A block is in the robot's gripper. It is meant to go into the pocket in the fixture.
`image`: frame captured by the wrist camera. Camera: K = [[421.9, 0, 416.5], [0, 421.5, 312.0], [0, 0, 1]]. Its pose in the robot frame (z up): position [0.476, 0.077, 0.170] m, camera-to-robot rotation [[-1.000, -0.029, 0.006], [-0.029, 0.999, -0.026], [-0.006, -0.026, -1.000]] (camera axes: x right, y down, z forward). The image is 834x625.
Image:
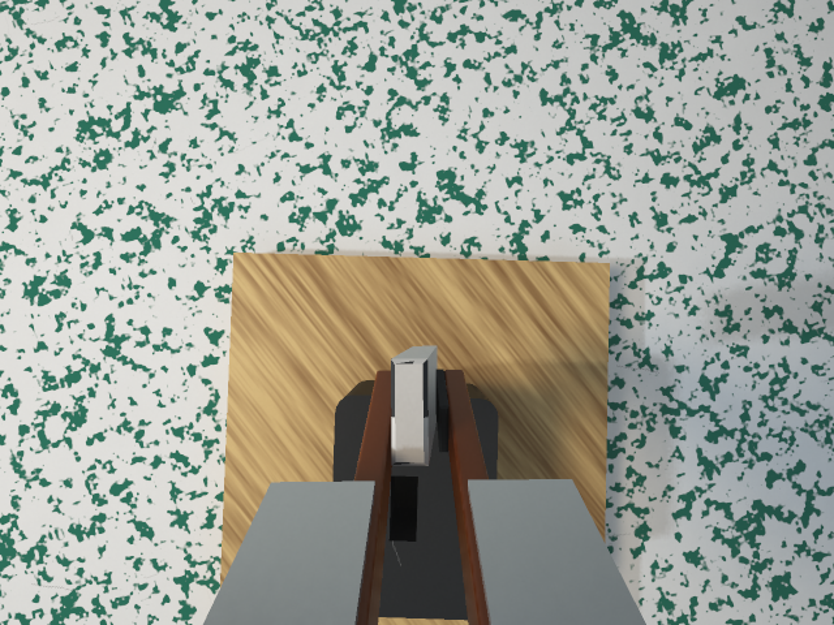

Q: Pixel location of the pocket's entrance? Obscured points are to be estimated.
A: [403, 508]
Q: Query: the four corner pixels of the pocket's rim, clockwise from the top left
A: [391, 475], [418, 476], [416, 541], [389, 540]
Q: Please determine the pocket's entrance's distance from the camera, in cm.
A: 13.8 cm
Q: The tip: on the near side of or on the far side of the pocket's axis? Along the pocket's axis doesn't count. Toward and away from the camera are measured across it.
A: Near side
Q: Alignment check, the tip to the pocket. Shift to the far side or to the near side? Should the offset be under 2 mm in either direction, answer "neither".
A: Far side
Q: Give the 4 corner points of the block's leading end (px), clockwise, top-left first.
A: [416, 348], [434, 348], [435, 410], [417, 410]
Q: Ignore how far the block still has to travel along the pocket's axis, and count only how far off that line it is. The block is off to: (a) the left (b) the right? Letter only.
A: b
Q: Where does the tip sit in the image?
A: [425, 379]
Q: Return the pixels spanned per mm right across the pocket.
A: 3.4
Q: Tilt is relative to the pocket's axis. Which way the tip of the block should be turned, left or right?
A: It should be turned to the left.
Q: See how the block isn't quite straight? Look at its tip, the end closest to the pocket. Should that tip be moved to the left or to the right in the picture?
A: Left
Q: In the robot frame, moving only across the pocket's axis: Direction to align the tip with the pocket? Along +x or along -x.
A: +x
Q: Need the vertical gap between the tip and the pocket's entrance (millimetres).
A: 20
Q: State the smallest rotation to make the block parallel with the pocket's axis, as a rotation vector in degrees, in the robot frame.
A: [0, -5, 0]
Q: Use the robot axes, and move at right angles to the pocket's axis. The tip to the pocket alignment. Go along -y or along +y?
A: +y
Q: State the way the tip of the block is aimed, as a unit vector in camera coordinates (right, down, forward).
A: [0.09, 0.03, 1.00]
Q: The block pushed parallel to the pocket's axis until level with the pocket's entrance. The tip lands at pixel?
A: [424, 370]
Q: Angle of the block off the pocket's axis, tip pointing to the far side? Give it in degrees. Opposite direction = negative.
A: 0
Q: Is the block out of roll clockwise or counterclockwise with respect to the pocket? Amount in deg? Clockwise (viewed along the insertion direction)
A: 2° counterclockwise
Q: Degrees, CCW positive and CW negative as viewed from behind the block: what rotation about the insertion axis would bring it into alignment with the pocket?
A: -2°
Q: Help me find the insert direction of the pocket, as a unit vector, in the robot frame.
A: [0.00, 0.00, -1.00]
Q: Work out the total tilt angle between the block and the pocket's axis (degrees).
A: 5
